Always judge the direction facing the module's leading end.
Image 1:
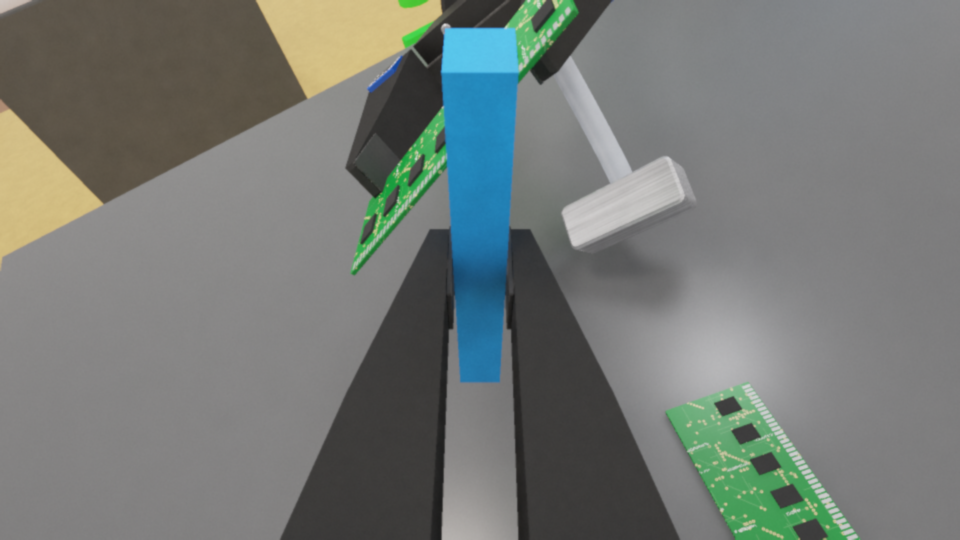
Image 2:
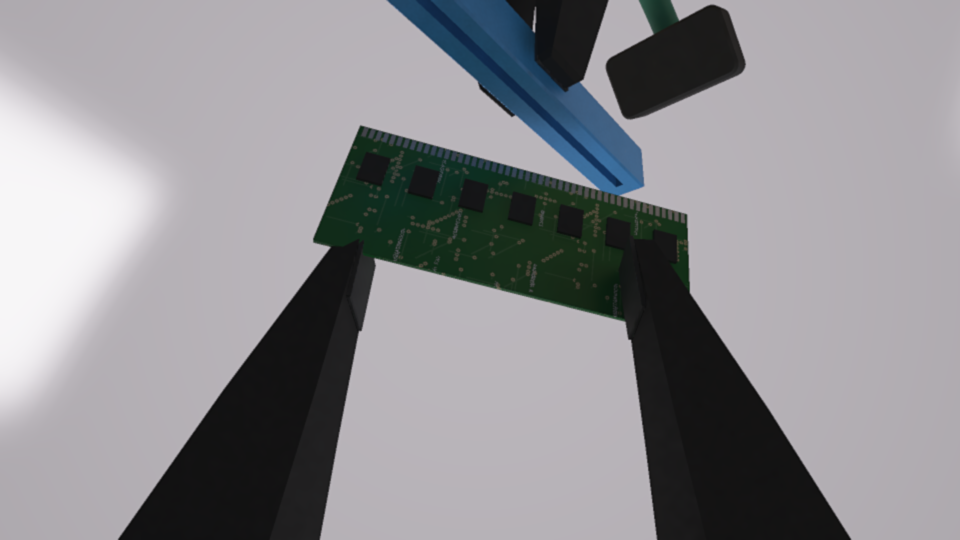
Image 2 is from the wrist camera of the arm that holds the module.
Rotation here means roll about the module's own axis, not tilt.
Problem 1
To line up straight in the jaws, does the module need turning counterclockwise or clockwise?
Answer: clockwise
